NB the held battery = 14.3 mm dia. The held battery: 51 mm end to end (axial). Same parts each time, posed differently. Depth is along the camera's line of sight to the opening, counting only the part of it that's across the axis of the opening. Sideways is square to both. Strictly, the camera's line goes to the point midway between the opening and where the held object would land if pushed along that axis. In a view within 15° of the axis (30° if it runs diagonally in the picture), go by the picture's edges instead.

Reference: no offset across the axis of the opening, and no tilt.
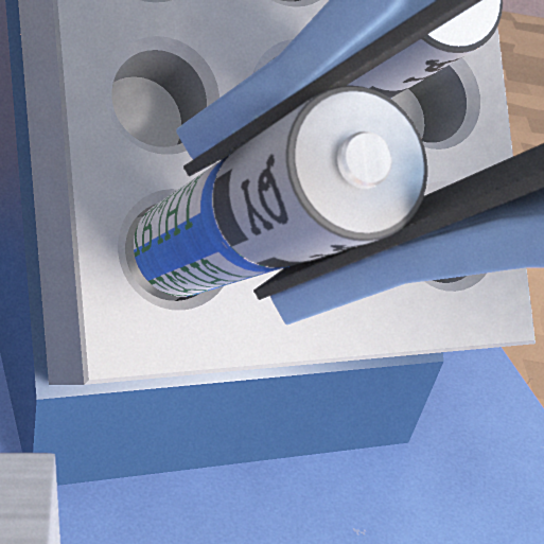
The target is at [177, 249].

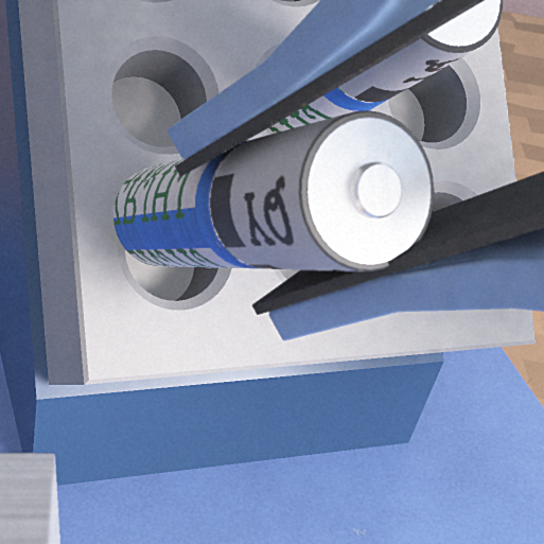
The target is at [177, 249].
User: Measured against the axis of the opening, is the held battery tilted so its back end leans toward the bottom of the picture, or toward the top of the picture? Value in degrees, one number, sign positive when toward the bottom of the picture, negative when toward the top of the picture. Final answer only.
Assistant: 9
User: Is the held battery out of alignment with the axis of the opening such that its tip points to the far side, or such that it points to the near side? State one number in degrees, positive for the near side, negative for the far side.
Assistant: 0
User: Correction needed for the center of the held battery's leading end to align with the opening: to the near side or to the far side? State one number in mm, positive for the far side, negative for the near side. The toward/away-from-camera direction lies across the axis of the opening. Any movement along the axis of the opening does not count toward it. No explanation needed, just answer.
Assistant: 1
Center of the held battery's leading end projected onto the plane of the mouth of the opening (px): [154, 219]

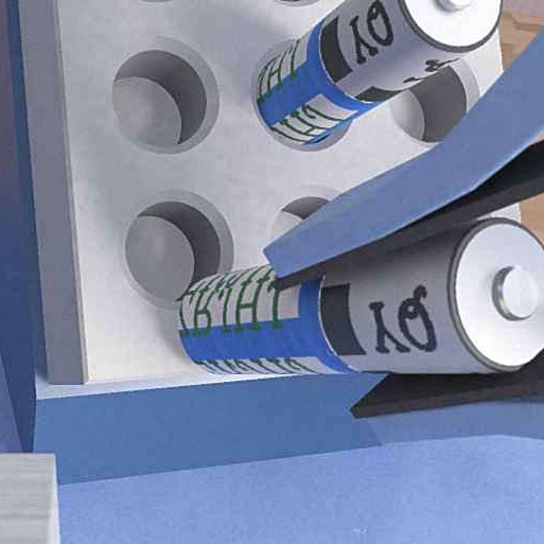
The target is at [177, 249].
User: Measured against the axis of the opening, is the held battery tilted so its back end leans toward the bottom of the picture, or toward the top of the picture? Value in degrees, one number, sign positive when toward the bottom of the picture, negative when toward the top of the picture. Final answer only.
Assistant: 4
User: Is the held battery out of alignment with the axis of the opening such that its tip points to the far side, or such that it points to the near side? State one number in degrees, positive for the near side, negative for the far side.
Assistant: 9
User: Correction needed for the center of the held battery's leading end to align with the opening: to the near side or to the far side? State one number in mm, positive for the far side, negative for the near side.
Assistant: -2
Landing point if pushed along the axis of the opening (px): [212, 326]

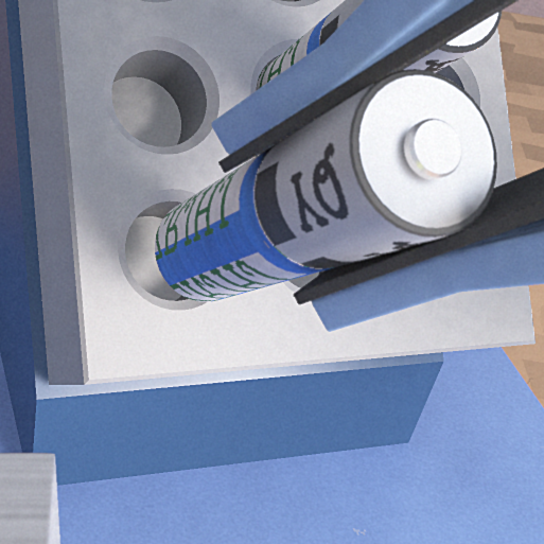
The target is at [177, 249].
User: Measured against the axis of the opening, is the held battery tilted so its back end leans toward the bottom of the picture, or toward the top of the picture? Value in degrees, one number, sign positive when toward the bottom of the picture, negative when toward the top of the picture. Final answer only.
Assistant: 0
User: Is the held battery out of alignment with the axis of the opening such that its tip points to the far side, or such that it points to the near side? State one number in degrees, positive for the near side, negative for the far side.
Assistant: 2
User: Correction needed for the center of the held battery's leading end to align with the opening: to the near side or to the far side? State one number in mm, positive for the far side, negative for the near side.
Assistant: 0
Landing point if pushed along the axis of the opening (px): [183, 259]

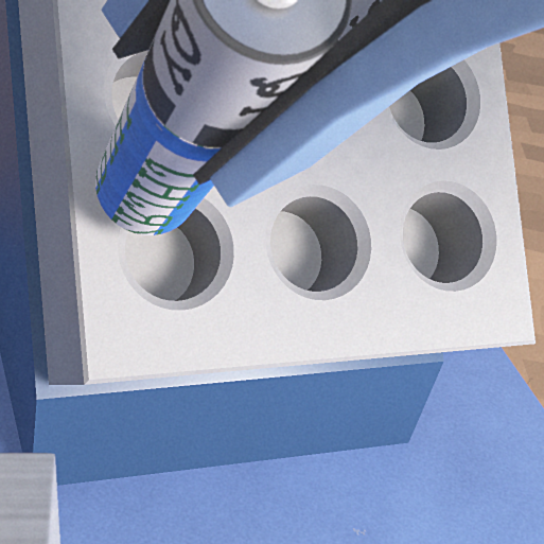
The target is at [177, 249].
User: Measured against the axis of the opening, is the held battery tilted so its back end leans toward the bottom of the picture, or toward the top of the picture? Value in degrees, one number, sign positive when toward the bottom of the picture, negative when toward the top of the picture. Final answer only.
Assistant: -8
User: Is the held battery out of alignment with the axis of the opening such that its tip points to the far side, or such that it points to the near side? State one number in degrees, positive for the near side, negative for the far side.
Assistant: 0
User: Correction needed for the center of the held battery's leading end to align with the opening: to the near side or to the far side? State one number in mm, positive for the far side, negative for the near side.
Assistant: 2
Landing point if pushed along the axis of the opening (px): [133, 196]
